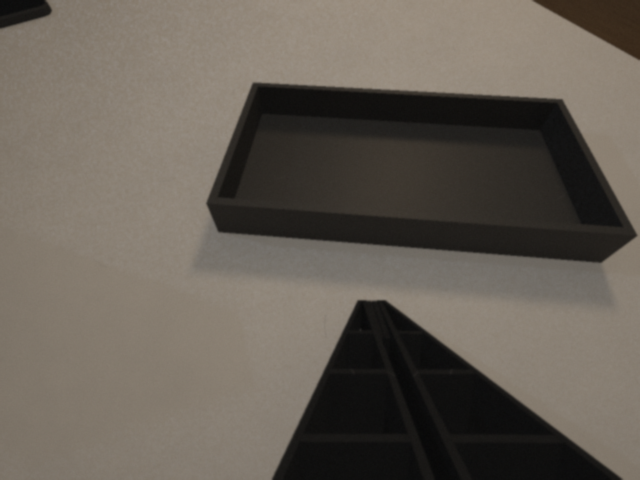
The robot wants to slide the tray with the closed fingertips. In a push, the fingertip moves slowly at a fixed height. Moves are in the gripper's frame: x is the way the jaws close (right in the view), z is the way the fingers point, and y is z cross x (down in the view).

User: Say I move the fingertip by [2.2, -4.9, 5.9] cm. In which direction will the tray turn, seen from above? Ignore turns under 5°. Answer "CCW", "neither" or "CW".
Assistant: neither
